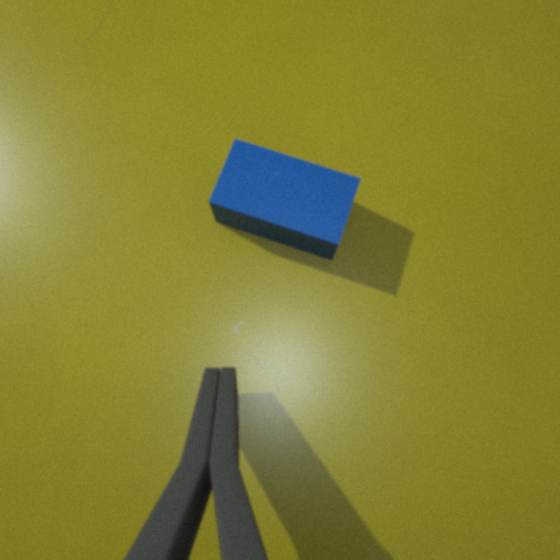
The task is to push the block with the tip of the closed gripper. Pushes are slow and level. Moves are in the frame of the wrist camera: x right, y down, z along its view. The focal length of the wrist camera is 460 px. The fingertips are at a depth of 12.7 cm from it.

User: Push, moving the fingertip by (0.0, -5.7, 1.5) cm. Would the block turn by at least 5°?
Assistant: Yes

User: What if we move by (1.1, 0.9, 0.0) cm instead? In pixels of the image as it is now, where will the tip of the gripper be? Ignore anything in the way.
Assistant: (262, 416)

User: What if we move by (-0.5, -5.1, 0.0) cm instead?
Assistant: (202, 196)
